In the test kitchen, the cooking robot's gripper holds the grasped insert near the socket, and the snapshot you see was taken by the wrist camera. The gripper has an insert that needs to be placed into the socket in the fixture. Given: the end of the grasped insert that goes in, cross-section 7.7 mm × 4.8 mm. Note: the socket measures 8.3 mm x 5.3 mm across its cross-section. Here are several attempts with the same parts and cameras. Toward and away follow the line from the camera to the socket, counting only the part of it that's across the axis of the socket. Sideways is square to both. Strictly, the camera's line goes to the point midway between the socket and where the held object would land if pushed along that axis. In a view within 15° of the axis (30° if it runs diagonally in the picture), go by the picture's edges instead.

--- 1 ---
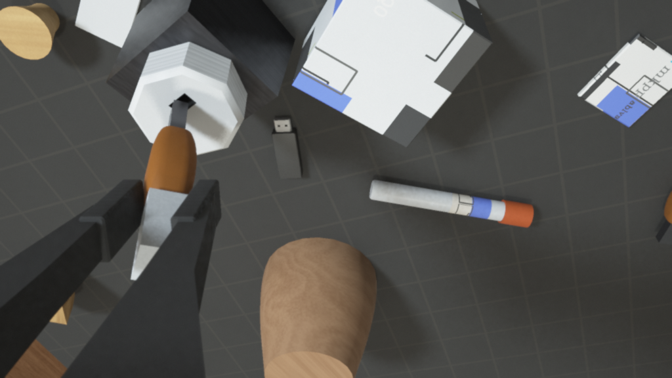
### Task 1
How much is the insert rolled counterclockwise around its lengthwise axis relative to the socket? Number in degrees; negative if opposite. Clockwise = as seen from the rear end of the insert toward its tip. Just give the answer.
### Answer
29

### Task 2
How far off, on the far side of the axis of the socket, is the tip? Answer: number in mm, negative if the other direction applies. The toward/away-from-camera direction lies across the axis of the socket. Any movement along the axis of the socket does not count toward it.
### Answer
1.2

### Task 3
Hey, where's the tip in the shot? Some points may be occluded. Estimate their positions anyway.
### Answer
(178, 109)

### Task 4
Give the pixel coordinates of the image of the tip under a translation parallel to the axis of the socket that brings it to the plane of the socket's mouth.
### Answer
(179, 106)

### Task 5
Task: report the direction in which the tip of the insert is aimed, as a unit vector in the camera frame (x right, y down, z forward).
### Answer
[-0.10, -0.75, 0.65]

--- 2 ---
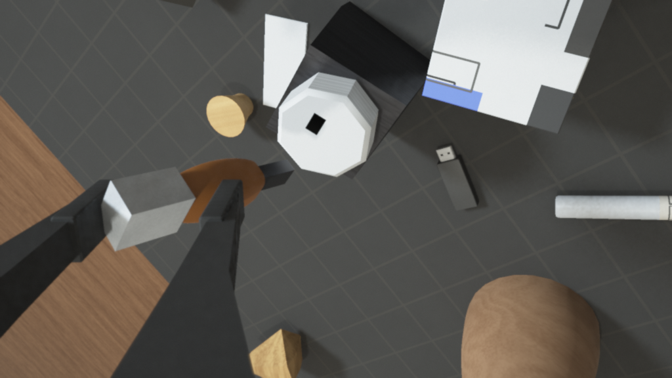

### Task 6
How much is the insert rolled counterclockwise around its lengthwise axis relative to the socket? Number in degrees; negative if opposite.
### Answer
-3

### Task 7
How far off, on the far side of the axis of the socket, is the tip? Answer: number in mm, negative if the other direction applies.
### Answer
3.7

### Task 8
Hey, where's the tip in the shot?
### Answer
(286, 171)

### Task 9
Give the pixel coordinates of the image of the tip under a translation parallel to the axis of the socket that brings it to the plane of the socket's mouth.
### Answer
(310, 130)

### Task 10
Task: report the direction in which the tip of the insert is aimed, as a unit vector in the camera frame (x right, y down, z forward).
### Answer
[0.66, -0.21, 0.72]

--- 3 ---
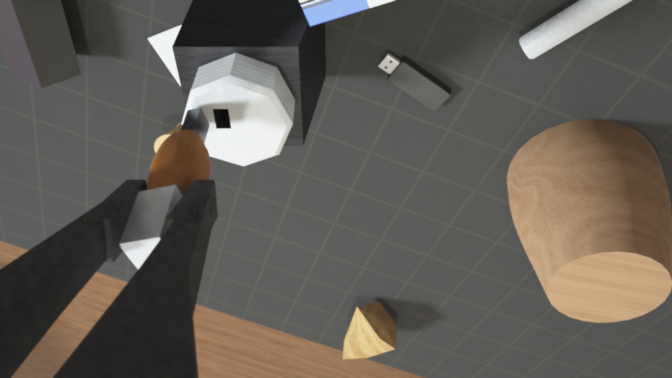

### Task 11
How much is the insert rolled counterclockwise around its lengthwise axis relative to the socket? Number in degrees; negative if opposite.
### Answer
14

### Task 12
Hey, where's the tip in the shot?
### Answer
(198, 117)

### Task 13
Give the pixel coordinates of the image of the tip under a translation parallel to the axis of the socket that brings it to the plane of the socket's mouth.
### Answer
(199, 113)

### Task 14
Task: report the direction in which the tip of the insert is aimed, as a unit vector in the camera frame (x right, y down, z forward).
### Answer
[0.01, -0.69, 0.72]

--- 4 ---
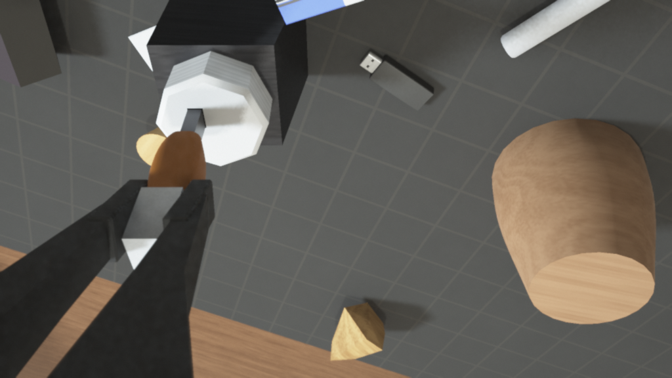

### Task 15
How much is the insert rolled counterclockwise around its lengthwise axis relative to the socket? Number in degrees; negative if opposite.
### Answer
0

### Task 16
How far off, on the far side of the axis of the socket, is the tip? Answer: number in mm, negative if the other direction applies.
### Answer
0.0

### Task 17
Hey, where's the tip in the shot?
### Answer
(196, 118)

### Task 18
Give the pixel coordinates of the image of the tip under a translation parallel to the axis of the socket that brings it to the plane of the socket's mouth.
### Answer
(196, 118)

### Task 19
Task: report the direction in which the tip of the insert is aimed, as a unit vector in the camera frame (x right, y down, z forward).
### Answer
[0.00, -0.68, 0.73]

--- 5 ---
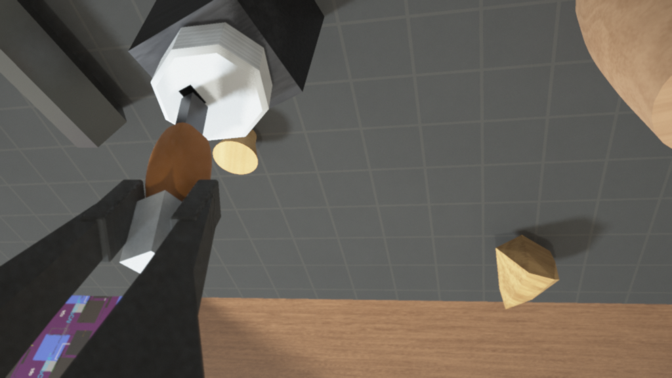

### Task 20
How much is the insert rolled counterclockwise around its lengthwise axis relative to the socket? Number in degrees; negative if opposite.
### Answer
1

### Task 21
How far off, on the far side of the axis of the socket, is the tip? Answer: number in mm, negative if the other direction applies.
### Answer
0.9

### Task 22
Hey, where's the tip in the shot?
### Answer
(195, 102)

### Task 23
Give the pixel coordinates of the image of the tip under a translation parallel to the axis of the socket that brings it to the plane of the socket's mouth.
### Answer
(195, 100)

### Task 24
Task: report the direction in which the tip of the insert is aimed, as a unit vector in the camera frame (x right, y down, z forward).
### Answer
[0.00, -0.81, 0.59]

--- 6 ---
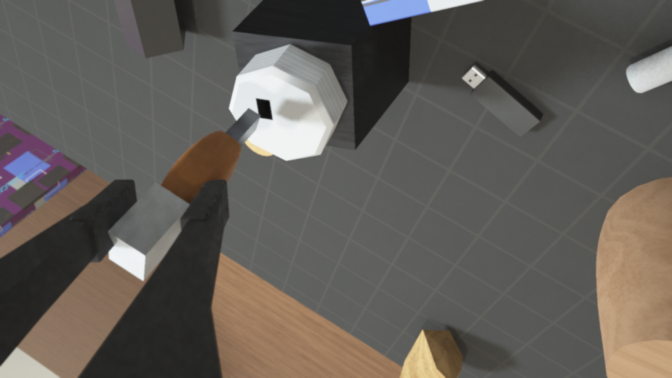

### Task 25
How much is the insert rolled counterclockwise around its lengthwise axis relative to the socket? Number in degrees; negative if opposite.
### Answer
-25

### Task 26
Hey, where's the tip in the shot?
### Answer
(252, 118)

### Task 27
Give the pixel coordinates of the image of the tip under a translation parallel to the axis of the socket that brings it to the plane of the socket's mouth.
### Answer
(261, 107)

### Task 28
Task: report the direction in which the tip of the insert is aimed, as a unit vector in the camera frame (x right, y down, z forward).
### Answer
[0.45, -0.67, 0.60]

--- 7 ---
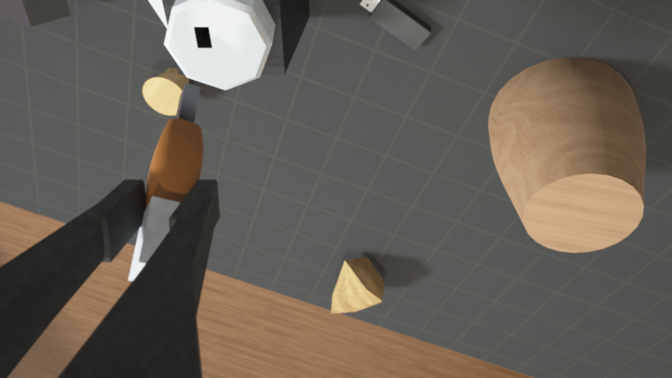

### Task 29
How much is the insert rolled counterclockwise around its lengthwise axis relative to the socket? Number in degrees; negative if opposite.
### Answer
-27

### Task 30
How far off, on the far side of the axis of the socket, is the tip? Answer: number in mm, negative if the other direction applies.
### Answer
3.4

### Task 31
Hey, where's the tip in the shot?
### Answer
(190, 91)

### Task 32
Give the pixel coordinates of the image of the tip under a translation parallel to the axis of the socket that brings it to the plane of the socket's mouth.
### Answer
(205, 47)

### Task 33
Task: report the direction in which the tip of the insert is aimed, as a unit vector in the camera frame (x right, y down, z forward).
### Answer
[0.03, -0.88, 0.47]

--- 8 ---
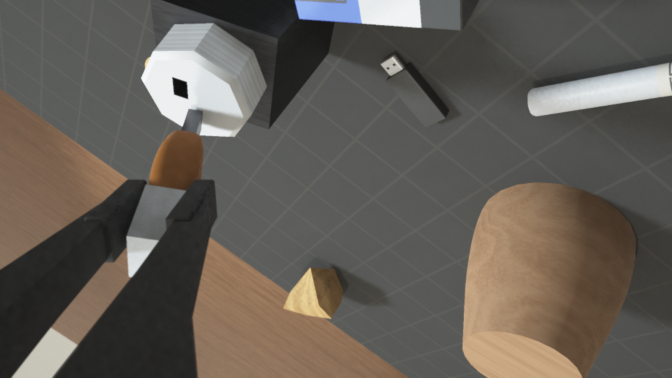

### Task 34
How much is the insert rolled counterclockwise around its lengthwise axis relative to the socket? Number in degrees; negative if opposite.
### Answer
-1

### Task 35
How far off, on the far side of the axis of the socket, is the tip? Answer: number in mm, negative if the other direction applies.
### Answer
7.4

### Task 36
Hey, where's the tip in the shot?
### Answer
(195, 118)

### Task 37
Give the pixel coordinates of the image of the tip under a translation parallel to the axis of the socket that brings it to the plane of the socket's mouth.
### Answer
(197, 115)

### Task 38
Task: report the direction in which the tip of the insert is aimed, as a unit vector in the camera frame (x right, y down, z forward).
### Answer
[0.00, -0.68, 0.73]
